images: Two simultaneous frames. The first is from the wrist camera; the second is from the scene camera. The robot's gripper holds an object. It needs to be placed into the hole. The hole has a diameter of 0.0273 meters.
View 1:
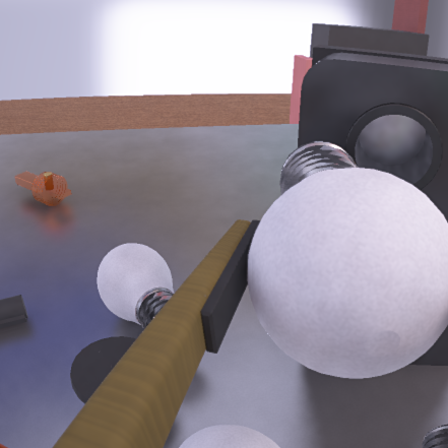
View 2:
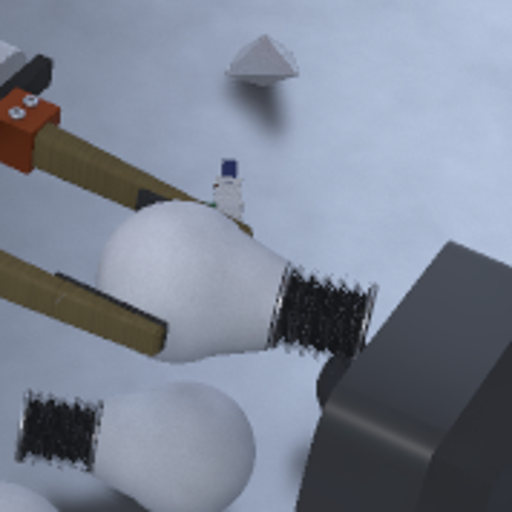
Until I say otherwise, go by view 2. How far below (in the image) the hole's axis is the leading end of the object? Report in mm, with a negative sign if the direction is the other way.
-10.7

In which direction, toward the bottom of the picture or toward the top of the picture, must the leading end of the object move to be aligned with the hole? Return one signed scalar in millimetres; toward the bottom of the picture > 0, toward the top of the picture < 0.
10.7

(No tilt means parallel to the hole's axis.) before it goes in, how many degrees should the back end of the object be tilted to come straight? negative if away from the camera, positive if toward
-11°

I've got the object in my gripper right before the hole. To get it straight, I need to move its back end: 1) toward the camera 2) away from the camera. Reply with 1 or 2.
2

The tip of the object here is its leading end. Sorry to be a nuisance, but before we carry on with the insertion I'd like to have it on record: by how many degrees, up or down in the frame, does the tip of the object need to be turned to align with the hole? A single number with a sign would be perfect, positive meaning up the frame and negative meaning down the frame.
-11°

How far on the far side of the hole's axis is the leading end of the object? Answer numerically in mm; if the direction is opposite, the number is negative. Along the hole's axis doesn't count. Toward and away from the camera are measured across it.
23.2

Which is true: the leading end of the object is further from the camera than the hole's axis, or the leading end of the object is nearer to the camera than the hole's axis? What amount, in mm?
Further, 23.2 mm
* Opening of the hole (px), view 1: (393, 152)
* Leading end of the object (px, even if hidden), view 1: (318, 177)
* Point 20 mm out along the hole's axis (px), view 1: (396, 172)
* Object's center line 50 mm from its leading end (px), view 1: (349, 260)
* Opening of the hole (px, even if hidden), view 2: (374, 373)
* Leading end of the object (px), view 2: (368, 327)
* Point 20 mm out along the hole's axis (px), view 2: (308, 343)
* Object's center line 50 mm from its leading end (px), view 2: (194, 286)
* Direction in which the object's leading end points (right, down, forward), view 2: [0.96, 0.24, -0.14]
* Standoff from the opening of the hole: 11.7 mm
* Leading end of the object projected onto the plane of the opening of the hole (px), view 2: (406, 344)
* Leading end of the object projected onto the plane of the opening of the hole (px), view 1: (322, 165)
